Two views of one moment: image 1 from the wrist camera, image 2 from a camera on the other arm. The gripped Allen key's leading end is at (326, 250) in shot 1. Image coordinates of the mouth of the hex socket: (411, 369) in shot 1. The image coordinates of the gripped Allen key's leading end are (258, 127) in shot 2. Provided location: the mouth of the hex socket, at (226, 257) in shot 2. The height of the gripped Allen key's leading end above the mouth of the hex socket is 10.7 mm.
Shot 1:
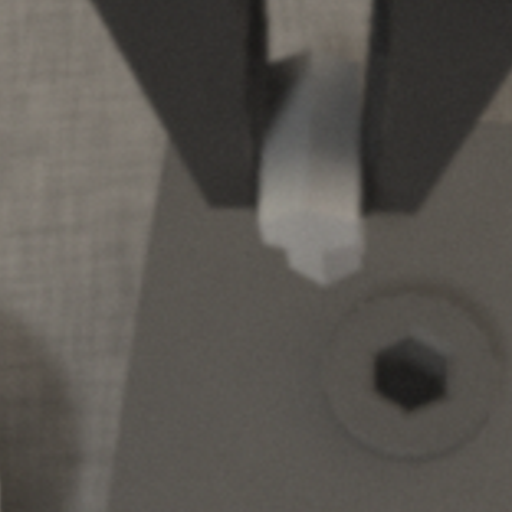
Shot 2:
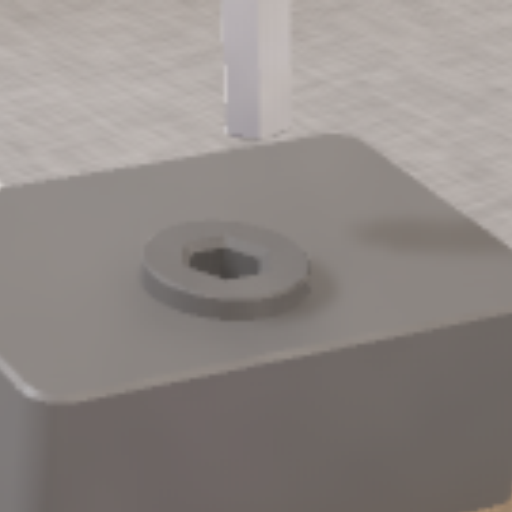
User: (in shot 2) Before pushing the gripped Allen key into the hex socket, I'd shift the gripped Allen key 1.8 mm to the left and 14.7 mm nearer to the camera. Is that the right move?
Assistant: No. Tilt the gripped Allen key's top 9° to the right, pivoting on its tip. Roll it 2° clockwise, as seen from its top. Then make that move, and push it straight in.
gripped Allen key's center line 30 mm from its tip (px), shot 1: (313, 125)
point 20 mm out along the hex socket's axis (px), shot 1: (431, 293)
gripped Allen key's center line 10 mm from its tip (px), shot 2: (256, 48)
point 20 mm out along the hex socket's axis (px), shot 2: (247, 98)
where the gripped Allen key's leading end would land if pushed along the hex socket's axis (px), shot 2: (247, 208)
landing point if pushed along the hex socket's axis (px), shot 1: (324, 292)
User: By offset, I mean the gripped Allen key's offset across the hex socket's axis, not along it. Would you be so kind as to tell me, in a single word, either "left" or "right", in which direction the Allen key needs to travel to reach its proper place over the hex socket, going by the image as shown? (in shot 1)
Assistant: right
